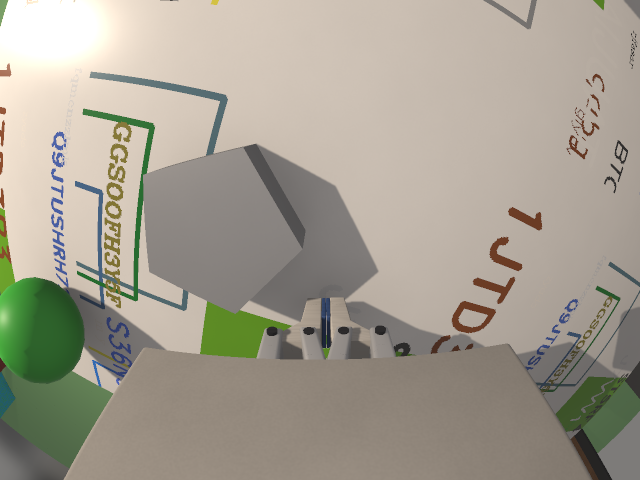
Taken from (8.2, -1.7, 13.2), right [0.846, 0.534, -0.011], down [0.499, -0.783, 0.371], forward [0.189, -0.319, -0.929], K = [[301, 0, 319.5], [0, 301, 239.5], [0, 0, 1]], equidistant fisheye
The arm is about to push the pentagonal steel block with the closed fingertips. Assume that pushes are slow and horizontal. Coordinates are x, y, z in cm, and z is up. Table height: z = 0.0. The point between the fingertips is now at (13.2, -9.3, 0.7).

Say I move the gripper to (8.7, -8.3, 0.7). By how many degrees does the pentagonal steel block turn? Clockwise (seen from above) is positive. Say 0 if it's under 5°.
0

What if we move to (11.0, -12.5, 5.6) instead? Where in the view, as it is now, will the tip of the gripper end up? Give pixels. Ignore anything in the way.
(241, 406)
